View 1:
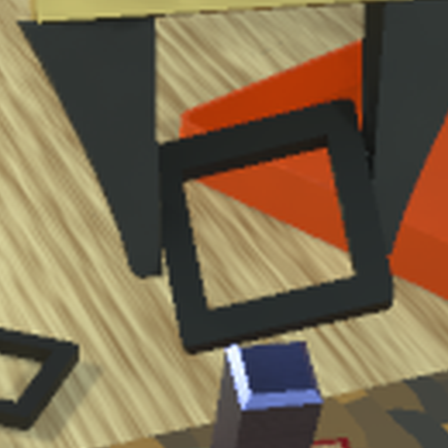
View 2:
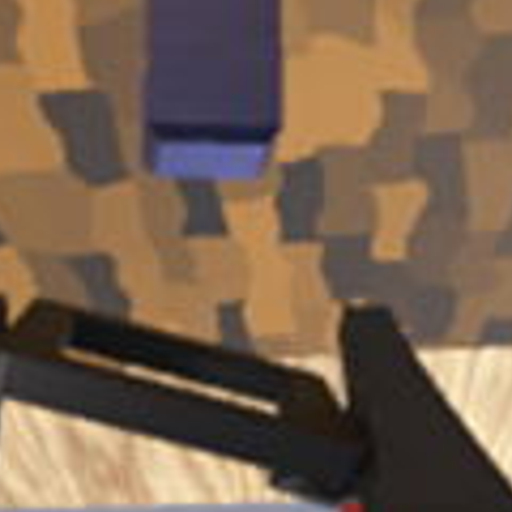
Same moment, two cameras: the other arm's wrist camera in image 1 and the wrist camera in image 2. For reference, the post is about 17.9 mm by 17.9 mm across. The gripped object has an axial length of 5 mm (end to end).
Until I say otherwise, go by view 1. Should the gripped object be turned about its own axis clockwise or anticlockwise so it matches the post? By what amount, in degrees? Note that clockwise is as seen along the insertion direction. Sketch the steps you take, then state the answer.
Across its leading end, its midline runs from (164,258) to (373,208)
Matched to the post, that would run from (164,257) to (374,209)
So it's rolled about 1° anticlockwise
Answer: 1° clockwise
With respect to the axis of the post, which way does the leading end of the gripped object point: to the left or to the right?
right
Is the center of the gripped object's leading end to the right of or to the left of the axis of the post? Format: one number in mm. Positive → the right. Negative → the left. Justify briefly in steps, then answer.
Leading end at (268,233), post at (275,368)
Gap along the axis ≈ 29.1 mm
Pushed straight on, it lands at (249,340)
Its miss has a component of 30.6 px to the left
Scale that way ≈ 4.61 px/mm
Offset = 30.6 / 4.61 = 6.6 mm
Answer: -6.6
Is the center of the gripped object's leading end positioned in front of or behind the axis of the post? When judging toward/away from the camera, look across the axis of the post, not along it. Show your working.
View 1: leading end at (268,233), post at (275,368)
View 2: leading end at (182,362), post at (209,161)
Let g be the gap along the axis, d the offset away from view 1's camera, and s the offset to the right in view 1
s ≈ -6.6 mm
In view 1 it looks 25.1 mm out along the axis: 0.7 g + 0.72 d + 0.01 s = 25.1
In view 2 it looks 24.5 mm out along the axis: 0.94 g - 0.3 d + 0.14 s = 24.5
Solving: g = 29.2 mm, d = 6.6 mm
Answer: behind
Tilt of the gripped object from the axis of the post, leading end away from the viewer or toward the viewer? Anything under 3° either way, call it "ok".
away
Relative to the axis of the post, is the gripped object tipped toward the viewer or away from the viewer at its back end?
toward
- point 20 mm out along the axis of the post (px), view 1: (289,297)
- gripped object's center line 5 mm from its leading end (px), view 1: (267,222)
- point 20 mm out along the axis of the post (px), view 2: (208,305)
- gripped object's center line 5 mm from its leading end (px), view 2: (171,400)
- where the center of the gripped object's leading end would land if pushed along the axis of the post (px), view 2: (184,138)
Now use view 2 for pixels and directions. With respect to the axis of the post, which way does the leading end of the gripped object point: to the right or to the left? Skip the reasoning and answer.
right
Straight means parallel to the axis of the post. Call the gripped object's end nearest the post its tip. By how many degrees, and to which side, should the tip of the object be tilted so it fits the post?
15° to the left
